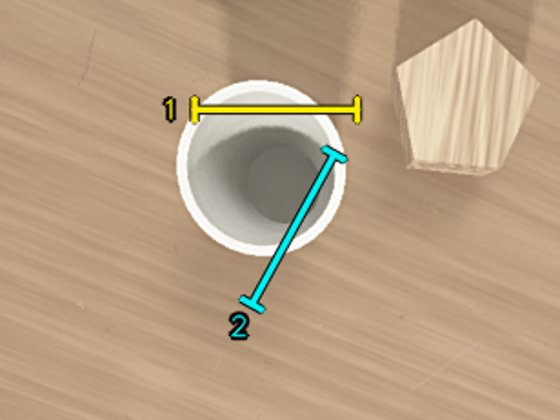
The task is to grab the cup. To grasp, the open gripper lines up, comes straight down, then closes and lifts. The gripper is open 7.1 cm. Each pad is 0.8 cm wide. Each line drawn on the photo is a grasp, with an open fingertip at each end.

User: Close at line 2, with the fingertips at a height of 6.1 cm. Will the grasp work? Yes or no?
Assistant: No
